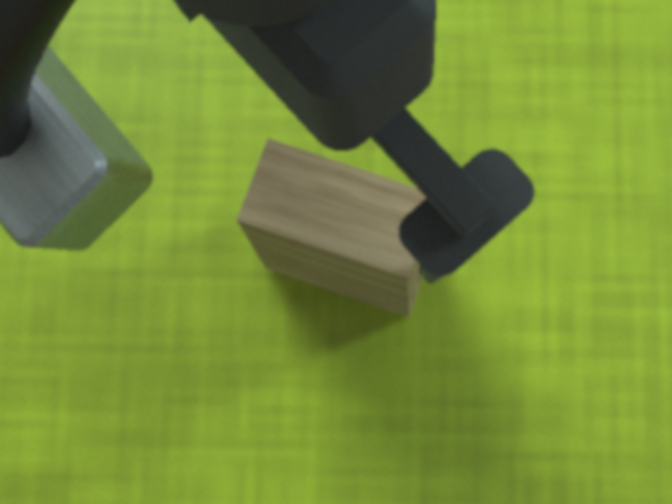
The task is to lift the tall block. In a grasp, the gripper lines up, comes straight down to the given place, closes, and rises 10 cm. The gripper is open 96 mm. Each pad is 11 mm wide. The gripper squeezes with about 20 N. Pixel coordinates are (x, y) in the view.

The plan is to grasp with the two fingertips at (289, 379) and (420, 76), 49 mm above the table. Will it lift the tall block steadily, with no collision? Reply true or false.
true
